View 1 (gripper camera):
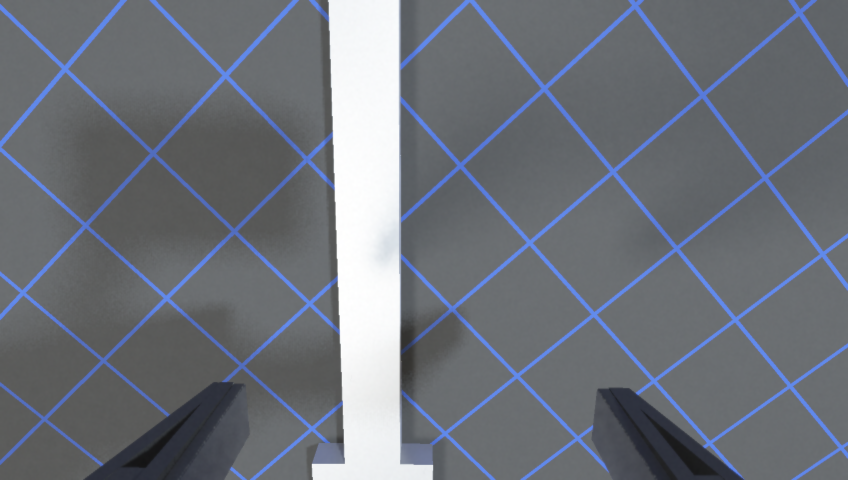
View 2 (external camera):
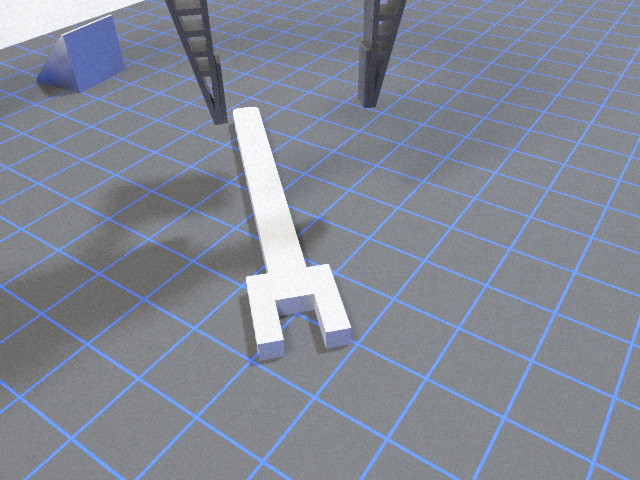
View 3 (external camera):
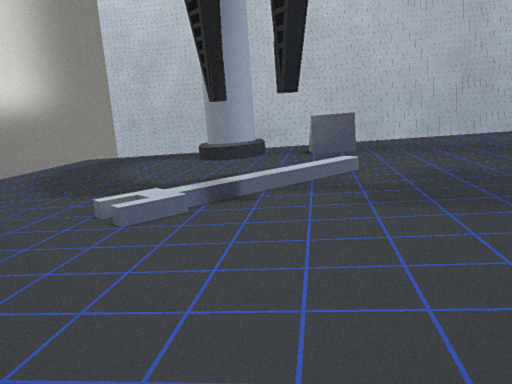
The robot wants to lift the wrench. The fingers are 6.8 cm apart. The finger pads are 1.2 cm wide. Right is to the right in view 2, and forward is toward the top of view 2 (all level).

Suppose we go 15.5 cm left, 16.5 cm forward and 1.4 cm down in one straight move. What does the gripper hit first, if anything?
Nothing
